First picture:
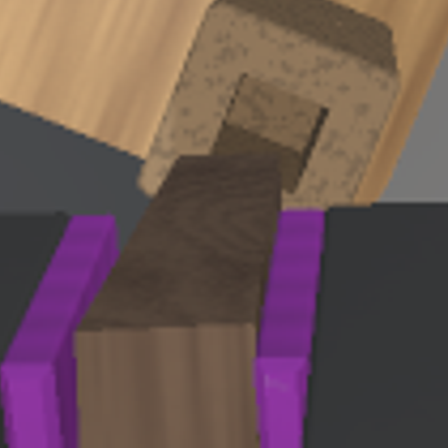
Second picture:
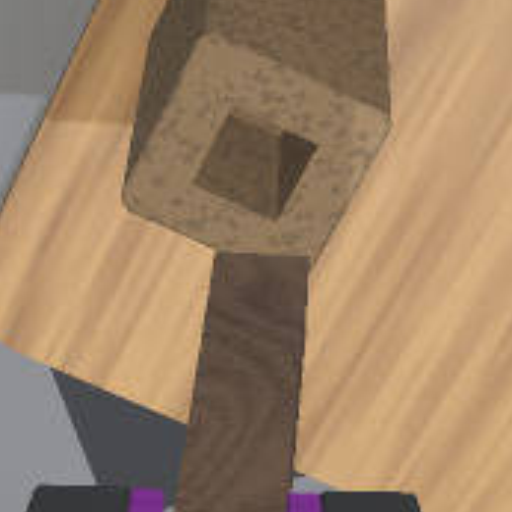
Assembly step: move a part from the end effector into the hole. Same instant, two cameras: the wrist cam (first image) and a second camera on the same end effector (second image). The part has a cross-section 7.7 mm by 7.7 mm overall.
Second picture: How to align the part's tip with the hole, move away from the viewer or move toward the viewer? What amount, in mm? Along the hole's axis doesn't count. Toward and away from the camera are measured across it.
Away, 0.4 mm

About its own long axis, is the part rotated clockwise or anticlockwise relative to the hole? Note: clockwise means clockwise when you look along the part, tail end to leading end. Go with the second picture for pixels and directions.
Anticlockwise

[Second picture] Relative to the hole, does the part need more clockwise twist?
Yes.

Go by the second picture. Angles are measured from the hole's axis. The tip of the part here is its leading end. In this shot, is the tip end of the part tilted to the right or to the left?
It's tilted to the right.

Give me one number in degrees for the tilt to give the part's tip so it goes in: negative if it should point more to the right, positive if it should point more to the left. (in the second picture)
+2°

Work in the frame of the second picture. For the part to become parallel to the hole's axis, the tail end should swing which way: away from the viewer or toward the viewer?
Toward

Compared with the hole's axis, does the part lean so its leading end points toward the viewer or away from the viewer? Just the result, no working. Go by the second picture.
Toward
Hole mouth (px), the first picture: [268, 134]
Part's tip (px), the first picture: [230, 205]
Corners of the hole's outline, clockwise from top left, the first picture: [242, 72], [330, 108], [294, 195], [207, 159]
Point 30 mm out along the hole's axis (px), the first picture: [243, 211]
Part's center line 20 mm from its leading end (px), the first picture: [213, 263]
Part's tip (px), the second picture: [260, 294]
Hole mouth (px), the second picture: [254, 164]
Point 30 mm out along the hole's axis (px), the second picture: [243, 318]
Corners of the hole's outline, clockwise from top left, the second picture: [232, 104], [318, 144], [276, 222], [191, 184]
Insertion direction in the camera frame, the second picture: [0.04, -0.56, 0.83]
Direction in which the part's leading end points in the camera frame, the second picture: [0.07, -0.60, 0.79]
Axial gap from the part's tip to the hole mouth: 26.3 mm
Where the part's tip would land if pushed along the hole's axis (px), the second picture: [268, 161]
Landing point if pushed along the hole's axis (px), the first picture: [255, 138]
